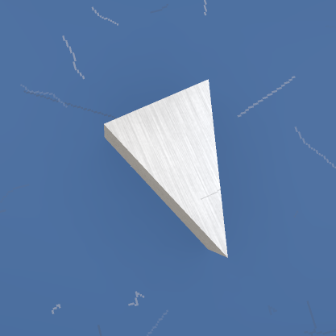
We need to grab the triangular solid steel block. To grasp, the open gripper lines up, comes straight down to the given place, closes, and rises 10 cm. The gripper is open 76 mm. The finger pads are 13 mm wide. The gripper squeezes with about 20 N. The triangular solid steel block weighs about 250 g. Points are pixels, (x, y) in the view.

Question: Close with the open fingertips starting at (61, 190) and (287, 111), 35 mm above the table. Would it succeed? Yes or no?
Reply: No
